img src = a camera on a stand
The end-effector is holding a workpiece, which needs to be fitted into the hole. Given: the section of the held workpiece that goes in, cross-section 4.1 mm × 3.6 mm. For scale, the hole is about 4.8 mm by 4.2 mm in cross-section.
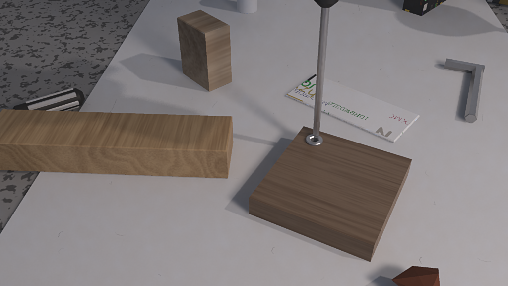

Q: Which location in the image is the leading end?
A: (315, 134)
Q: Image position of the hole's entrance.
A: (314, 139)
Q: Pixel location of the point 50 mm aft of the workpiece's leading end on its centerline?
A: (321, 56)
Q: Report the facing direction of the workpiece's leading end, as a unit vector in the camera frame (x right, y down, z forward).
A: [0.01, 0.80, 0.61]
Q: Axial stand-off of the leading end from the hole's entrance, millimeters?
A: 0.2 mm
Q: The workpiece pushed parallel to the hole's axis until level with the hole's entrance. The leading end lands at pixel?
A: (315, 134)
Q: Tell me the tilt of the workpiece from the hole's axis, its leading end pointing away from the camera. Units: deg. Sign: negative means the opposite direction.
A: -1
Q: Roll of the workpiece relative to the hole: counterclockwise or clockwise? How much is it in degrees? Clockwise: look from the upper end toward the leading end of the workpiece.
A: Hard to tell from this view: somewhere between 21° clockwise and 31° counterclockwise. A closer look or another angle would help.
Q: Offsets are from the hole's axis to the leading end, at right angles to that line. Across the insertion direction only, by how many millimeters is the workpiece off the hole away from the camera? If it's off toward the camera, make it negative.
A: +4.3 mm
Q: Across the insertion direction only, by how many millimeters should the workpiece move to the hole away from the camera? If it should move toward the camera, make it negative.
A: -4.3 mm
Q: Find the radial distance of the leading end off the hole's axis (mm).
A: 4.4 mm
